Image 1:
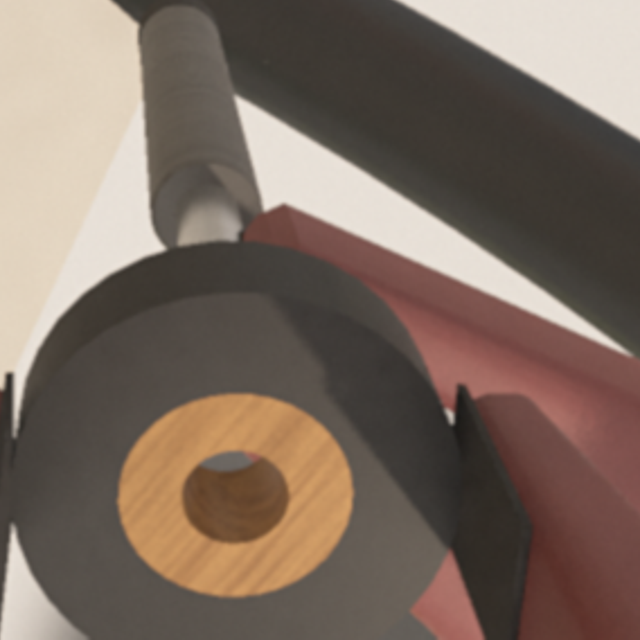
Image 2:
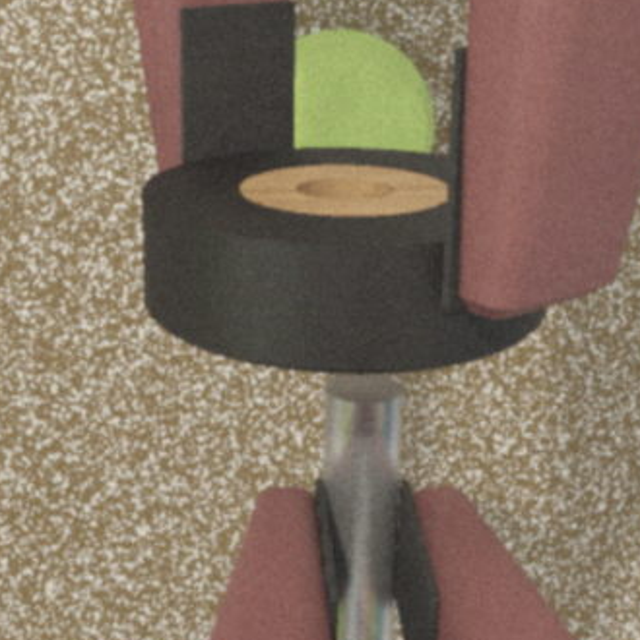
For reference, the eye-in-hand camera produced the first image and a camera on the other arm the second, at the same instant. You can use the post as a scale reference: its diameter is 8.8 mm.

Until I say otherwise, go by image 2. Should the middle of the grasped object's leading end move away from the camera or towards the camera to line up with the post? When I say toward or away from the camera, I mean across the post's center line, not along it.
away
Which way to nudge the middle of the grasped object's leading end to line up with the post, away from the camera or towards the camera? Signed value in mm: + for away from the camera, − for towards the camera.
0.6
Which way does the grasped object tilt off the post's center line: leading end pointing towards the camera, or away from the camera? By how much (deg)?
0.0°
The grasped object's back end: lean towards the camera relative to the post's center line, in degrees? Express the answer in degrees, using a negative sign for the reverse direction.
0.0
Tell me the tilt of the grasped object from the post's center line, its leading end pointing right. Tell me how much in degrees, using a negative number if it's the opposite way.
0.0
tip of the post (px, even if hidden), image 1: (230, 359)
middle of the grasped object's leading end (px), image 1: (225, 427)
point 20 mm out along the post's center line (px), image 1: (246, 458)
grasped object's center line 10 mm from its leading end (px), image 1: (233, 481)
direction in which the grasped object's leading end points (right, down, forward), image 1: [0.02, -0.31, 0.95]
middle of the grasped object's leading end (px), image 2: (342, 301)
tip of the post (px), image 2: (363, 387)
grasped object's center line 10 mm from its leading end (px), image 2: (344, 213)
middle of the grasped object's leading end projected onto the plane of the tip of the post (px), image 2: (340, 388)
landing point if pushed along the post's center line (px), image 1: (218, 378)
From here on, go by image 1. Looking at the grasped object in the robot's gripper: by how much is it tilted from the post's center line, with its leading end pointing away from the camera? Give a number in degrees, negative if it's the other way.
0.0
